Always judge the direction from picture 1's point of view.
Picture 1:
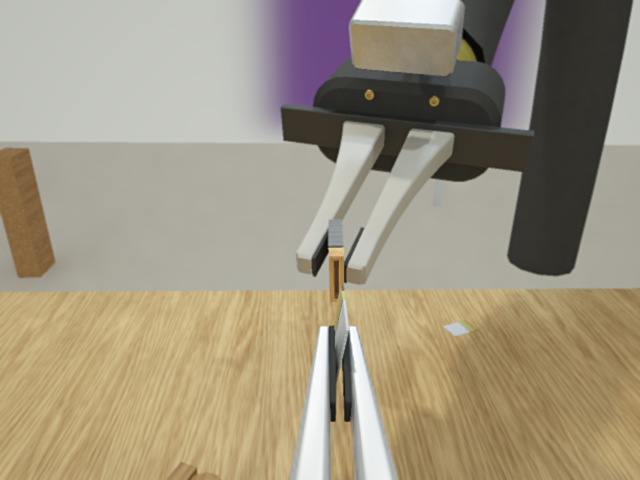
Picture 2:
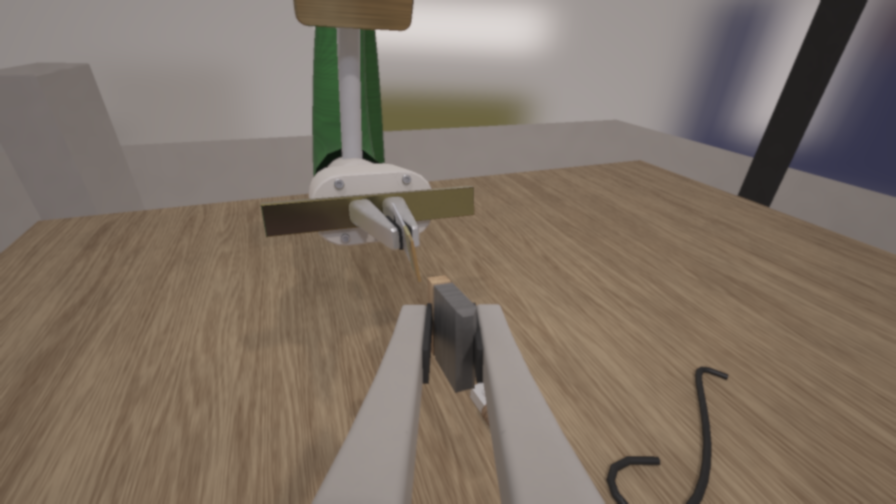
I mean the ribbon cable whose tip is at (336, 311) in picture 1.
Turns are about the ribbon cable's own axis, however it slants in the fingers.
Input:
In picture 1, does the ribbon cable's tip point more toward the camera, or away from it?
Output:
away

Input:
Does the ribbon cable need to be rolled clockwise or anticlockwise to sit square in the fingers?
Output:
anticlockwise

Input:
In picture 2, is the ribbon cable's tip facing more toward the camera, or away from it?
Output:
toward

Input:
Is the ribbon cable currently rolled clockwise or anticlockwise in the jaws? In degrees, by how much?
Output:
10 degrees clockwise
